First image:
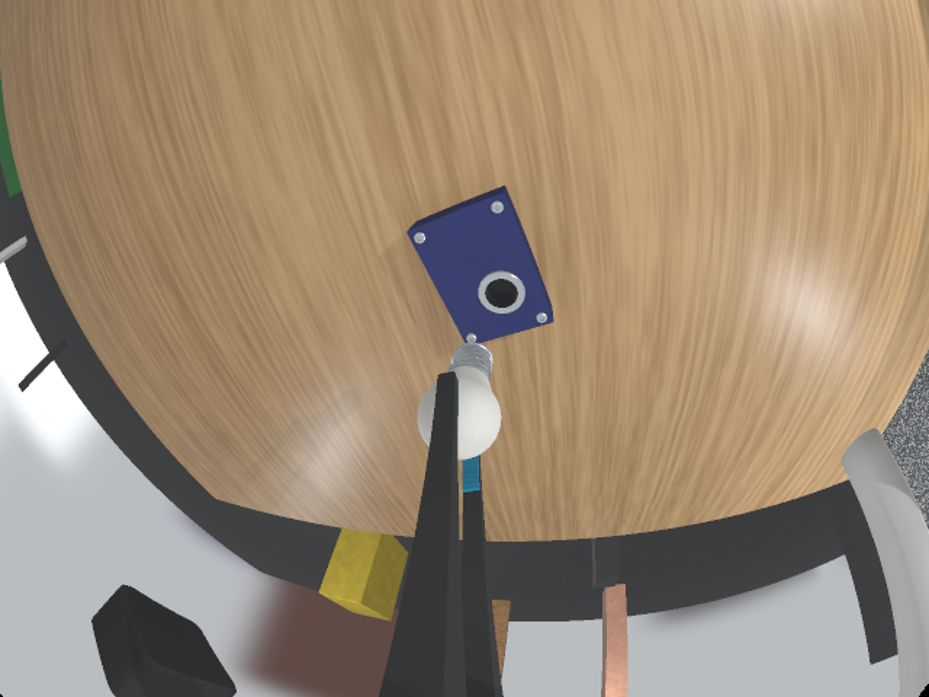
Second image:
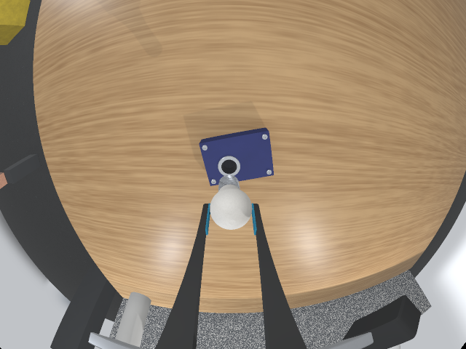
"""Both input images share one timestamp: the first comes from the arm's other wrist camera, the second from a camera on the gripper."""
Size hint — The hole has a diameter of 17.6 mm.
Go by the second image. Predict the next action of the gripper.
Swing the grasped object's tail end 3.2° left, pivoting on its leading end. Move the grasped object 8.7 mm to the far side. Then guide it straight in.
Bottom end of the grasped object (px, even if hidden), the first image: (473,358)
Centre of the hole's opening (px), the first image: (501,293)
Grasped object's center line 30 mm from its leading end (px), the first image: (461,407)
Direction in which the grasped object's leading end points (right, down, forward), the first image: [0.16, -0.53, 0.83]
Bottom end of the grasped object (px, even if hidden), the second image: (228,183)
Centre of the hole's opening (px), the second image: (229,166)
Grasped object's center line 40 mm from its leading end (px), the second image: (231,213)
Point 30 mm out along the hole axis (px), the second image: (228,179)
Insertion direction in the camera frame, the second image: [0.00, -0.42, 0.91]
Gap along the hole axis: 54.1 mm
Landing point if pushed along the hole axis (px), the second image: (229,159)
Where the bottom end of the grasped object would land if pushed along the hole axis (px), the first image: (485,295)
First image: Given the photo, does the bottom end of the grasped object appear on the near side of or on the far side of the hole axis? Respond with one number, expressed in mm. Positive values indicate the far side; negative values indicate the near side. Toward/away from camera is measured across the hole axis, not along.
+2.7
